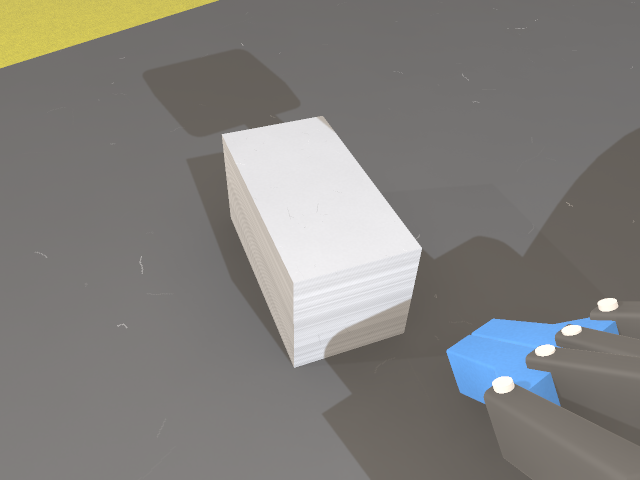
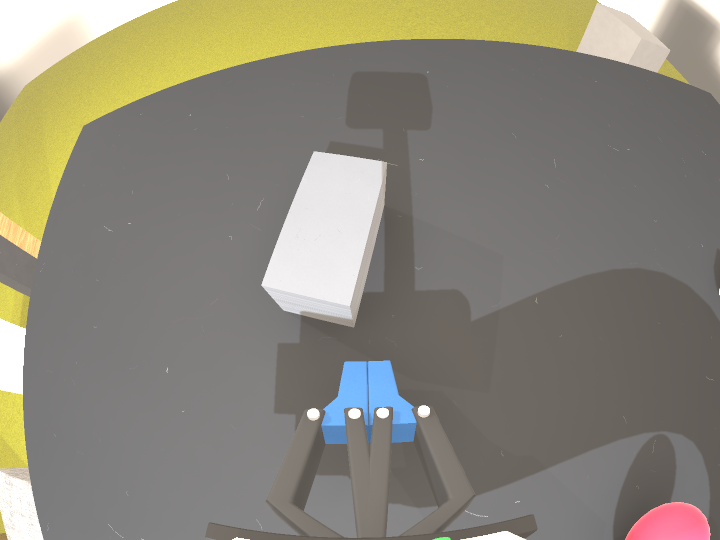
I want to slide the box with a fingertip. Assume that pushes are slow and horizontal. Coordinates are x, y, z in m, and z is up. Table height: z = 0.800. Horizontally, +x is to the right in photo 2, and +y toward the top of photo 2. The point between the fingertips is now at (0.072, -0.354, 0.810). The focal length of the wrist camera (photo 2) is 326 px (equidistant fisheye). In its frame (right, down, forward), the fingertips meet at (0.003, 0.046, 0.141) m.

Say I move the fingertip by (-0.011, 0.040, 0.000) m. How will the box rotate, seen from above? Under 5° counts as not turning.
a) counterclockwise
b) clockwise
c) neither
c

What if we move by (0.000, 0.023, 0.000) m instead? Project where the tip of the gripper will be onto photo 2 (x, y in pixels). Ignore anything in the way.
(366, 322)
